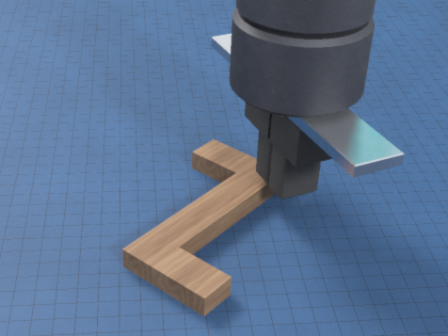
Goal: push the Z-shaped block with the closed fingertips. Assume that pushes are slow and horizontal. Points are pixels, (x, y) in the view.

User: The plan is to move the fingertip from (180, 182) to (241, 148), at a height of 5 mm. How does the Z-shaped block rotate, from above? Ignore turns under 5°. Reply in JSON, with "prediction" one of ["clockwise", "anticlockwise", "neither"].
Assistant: {"prediction": "clockwise"}
